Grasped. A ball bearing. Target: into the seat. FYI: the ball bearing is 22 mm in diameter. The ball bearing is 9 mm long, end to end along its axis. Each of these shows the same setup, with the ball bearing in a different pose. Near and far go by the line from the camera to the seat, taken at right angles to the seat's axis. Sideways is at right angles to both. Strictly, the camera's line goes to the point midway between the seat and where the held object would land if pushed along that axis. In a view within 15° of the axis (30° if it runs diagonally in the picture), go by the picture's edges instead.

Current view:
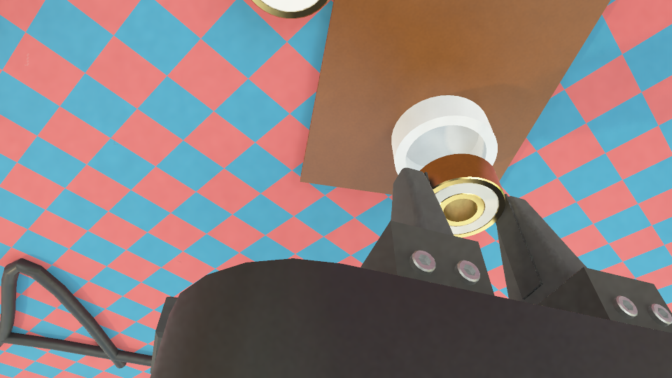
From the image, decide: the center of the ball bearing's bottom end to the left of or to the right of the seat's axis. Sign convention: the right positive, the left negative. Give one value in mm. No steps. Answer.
0
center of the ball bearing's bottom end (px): (453, 186)
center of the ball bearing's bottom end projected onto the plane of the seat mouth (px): (445, 158)

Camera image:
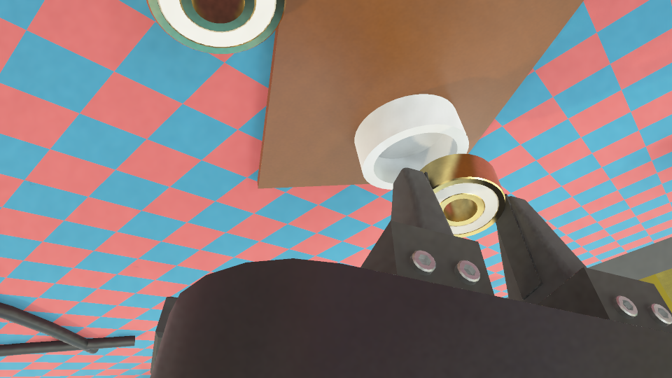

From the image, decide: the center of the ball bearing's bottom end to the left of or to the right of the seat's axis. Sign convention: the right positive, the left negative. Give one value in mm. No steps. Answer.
7
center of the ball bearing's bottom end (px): (453, 186)
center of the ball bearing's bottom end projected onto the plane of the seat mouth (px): (444, 162)

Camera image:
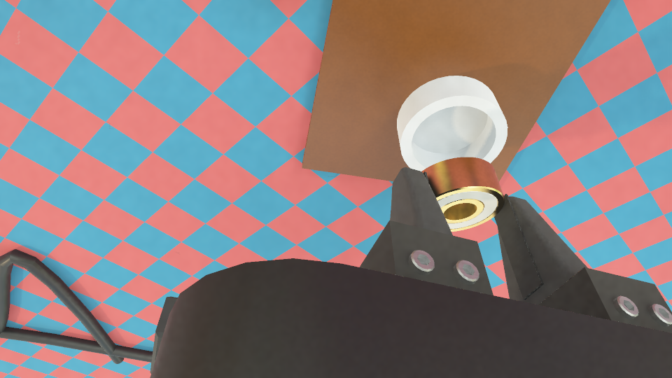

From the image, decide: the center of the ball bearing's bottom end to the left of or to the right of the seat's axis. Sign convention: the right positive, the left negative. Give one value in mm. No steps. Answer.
-3
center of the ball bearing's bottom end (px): (451, 182)
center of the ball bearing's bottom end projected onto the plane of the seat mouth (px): (444, 156)

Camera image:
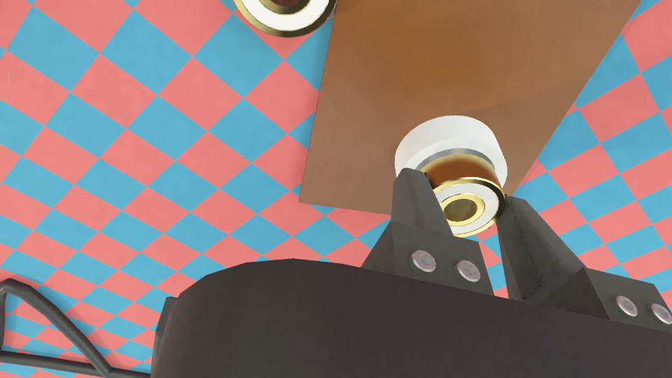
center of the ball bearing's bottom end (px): (453, 186)
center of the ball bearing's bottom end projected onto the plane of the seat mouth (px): (451, 180)

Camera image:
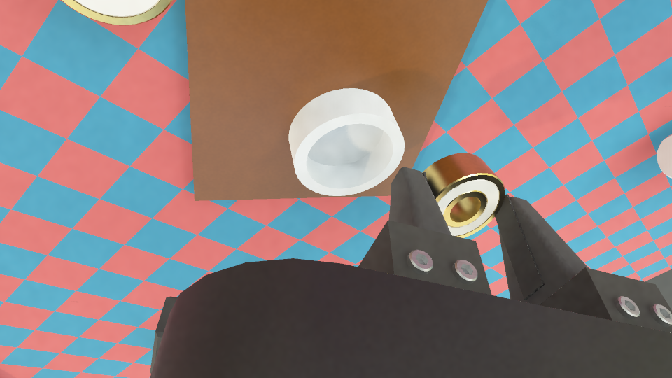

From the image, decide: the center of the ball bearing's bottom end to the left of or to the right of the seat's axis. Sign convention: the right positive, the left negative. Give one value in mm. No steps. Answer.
20
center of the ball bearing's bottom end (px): (448, 187)
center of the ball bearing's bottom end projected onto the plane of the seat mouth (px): (437, 166)

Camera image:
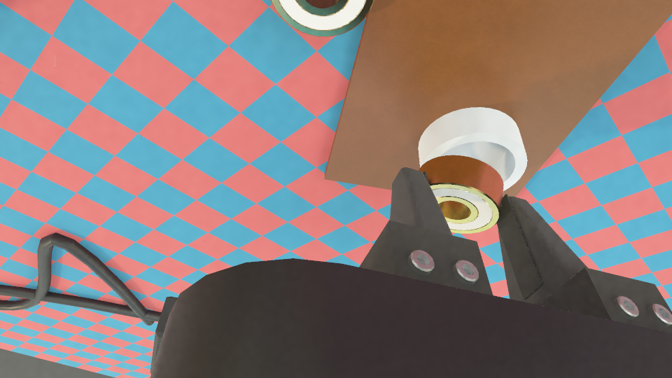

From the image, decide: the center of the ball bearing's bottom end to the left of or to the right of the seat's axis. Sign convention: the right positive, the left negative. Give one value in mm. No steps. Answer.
-4
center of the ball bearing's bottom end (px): (459, 182)
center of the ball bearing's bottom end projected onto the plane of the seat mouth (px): (455, 160)

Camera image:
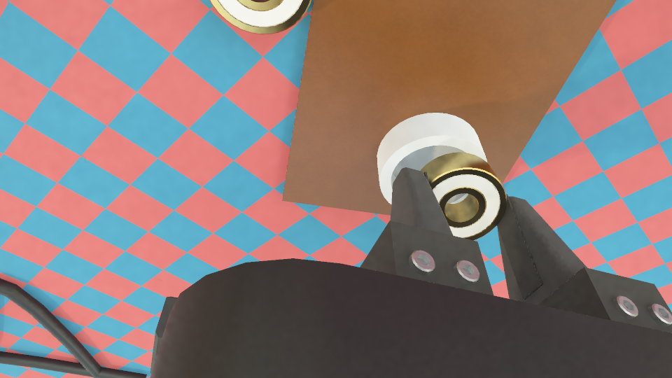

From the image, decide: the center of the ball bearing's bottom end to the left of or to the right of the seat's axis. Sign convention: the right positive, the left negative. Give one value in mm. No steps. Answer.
4
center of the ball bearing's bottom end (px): (453, 190)
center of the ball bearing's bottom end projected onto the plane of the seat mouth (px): (451, 182)

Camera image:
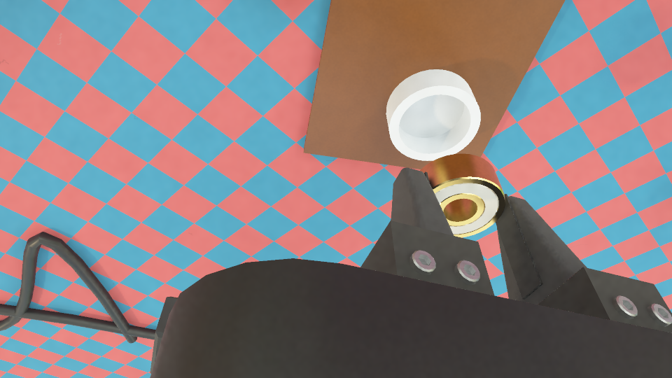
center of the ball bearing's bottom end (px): (453, 186)
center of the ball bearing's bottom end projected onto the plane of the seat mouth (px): (433, 120)
